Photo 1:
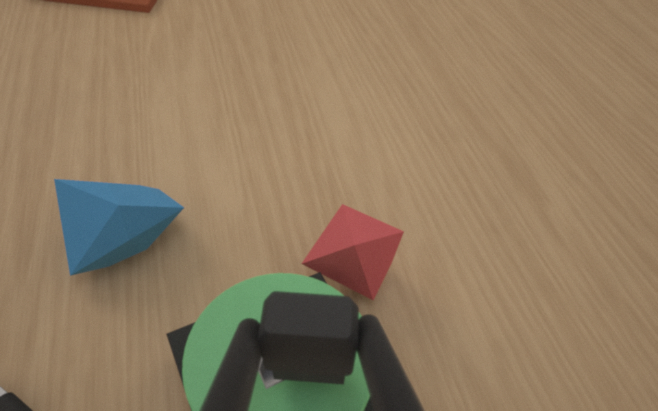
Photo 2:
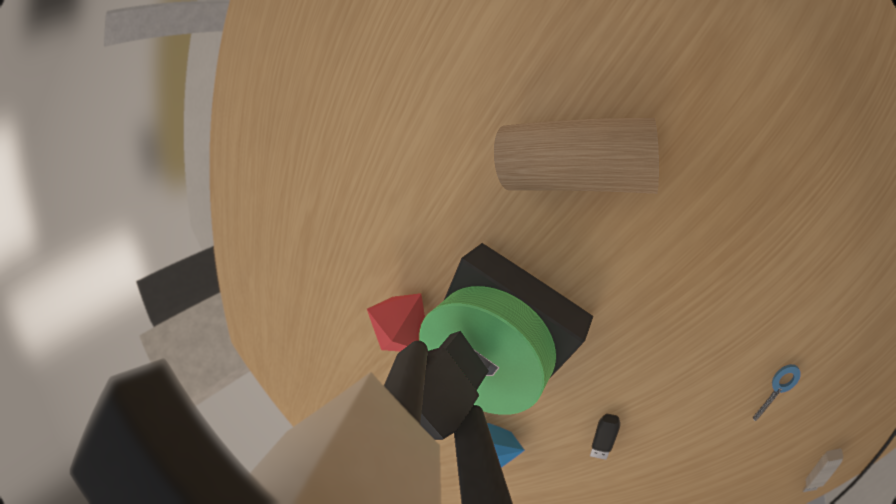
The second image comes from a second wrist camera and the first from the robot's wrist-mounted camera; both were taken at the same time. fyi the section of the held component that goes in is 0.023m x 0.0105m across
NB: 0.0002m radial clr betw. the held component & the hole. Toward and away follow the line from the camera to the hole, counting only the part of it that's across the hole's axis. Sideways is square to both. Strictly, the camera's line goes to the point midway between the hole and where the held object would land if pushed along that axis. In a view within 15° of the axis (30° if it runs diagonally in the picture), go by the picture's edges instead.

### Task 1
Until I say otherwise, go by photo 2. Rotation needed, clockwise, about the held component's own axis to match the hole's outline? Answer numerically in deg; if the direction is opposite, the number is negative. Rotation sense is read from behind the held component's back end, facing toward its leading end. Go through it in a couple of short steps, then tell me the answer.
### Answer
Across its leading end, its midline runs from (452, 333) to (480, 372)
Matched to the hole, that would run from (445, 339) to (488, 367)
So it's rolled about 31° clockwise
Answer: -31

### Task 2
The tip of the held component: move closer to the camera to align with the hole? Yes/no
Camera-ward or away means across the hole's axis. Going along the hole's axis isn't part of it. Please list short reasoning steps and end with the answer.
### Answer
Photo 2: leading end at (466, 353), hole at (473, 359)
Photo 1: leading end at (310, 366), hole at (291, 358)
Let g be the gap along the axis, d the offset away from photo 2's camera, and s the offset to the right in photo 2
s ≈ -3.9 mm
In photo 2 it looks -0.1 mm out along the axis: 0.77 g + 0.64 d + 0.01 s = -0.1
In photo 1 it looks -2.4 mm out along the axis: 0.38 g + 0.86 d - 0.35 s = -2.4
Solving: g = 5.6 mm, d = -6.9 mm
Answer: no

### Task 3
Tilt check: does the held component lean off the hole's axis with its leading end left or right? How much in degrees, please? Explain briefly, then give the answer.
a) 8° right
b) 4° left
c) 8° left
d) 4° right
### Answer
Leading end at (466, 353)
30 mm back along its center line: (430, 400)
If it were straight, that would be at (426, 398)
The difference has a component of 5.0 px right
At about 2.63 px/mm, that's 5.0 / 2.63 = 1.9 mm
Its back end leans asin(1.9 / 30) = 4° that way, so its leading end points left
Answer: b

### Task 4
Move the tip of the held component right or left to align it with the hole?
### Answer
right
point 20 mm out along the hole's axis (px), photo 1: (293, 333)
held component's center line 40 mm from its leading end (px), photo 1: (309, 314)
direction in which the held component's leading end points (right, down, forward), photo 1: [-0.02, 0.62, 0.79]
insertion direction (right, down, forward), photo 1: [-0.07, 0.64, 0.76]
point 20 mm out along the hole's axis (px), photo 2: (449, 386)
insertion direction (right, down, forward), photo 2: [0.54, -0.36, 0.76]
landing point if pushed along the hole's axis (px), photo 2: (472, 346)
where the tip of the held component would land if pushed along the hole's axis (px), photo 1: (309, 372)

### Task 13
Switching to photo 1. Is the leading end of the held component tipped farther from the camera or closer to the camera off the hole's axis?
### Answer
farther

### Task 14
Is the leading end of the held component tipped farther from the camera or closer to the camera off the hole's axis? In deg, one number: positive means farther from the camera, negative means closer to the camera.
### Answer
2
